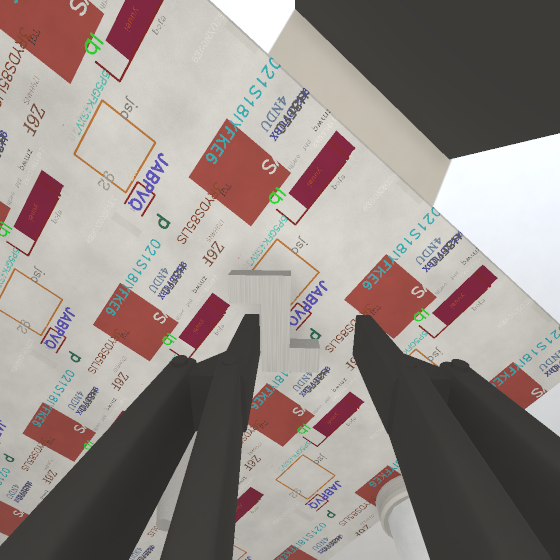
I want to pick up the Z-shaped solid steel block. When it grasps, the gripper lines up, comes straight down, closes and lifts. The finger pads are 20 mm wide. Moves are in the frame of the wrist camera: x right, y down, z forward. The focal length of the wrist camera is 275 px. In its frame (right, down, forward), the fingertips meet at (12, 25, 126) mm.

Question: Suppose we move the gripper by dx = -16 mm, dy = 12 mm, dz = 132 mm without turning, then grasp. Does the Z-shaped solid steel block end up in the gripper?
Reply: Yes
